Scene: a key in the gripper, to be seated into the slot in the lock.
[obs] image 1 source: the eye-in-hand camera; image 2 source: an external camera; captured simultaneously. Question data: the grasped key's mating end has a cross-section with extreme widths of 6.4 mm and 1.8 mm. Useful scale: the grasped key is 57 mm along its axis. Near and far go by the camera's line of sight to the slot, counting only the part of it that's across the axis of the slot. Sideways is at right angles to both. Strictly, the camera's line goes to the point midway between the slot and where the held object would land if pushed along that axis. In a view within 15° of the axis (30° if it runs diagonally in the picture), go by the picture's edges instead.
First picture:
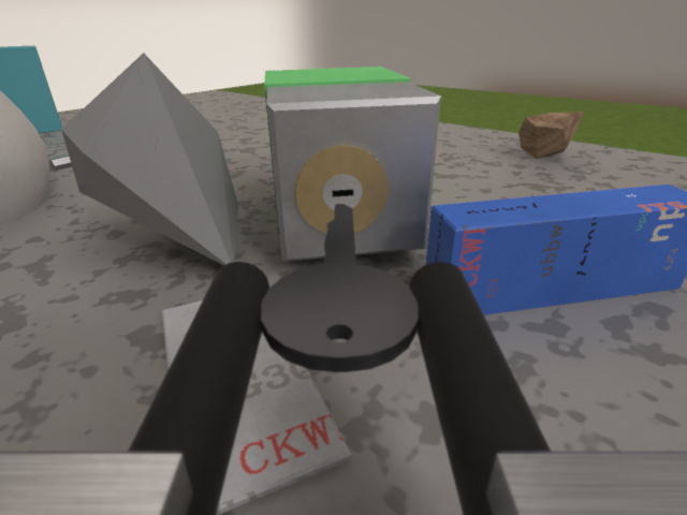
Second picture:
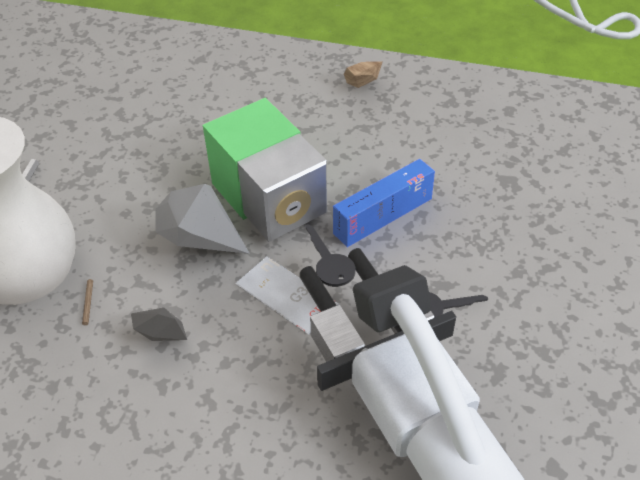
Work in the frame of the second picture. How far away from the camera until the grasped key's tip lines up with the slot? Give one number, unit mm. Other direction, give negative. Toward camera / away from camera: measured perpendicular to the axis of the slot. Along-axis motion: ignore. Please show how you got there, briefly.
The second picture: tip at (306, 225), slot at (293, 208)
The first picture: tip at (339, 206), slot at (342, 193)
Let g be the gap along the axis, d the offset away from the second picture's camera, and s the offset to the right in the second picture
s ≈ -1.6 mm
In the second picture it looks 14.5 mm out along the axis: 0.8 g + 0.6 d = 14.5
In the first picture it looks 2.9 mm out along the axis: 0.38 g + 0.92 d - 0.08 s = 2.9
Solving: g = 23.0 mm, d = -6.5 mm
Answer: 6.5
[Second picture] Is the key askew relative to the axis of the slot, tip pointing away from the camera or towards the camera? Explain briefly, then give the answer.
If it were straight, the key would be seen about 55° from end-on
It's seen about 51° from end-on
Its back end leans 55 - 51 = 4° towards the camera, so its tip points away from the camera
Answer: away
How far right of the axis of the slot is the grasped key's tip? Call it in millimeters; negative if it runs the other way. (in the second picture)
-1.6
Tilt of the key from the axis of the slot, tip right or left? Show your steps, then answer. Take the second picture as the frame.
Tip at (306, 225)
50 mm back along its center line: (339, 276)
If it were straight, that would be at (349, 272)
The difference has a component of 10.0 px left
At about 1.56 px/mm, that's 10.0 / 1.56 = 6.4 mm
Its back end leans asin(6.4 / 50) = 7° that way, so its tip points right
Answer: right
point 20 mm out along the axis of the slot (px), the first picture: (353, 219)
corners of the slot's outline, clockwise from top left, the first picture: (331, 190), (353, 189), (353, 195), (332, 197)
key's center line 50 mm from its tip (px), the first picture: (339, 333)
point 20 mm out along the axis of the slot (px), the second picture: (309, 225)
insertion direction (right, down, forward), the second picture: [-0.56, -0.61, 0.55]
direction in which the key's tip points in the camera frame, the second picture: [-0.44, -0.66, 0.61]
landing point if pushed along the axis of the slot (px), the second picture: (287, 205)
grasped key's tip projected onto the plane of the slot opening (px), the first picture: (328, 177)
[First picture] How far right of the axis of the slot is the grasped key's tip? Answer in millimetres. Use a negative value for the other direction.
-2.3
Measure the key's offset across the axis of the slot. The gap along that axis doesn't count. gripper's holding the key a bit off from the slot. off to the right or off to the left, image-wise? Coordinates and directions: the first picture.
to the left
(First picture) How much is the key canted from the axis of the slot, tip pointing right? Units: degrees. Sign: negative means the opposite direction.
8
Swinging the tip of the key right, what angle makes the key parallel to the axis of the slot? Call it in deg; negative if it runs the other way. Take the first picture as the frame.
-8
